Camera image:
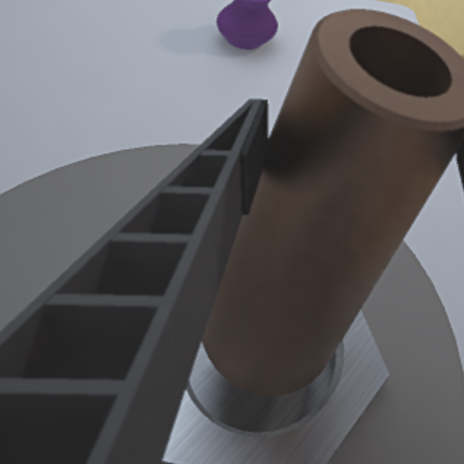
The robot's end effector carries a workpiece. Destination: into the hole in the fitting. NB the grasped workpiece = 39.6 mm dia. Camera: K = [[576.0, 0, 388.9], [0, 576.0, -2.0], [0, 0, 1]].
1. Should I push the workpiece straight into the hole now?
No. Tilt the workpiece's tail end 8° to the left, pivoting on its tip. Move the workpiece 2.6 mm nearer to the camera. Then guide it straight in.
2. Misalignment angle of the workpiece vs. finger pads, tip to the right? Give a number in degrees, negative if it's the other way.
-19
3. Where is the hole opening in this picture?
(265, 345)
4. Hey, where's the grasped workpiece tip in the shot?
(270, 319)
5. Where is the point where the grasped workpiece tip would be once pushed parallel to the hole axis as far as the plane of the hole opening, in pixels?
(266, 336)
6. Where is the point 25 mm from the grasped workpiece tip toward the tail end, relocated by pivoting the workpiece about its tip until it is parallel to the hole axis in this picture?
(286, 259)
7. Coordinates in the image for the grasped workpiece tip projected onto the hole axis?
(269, 328)
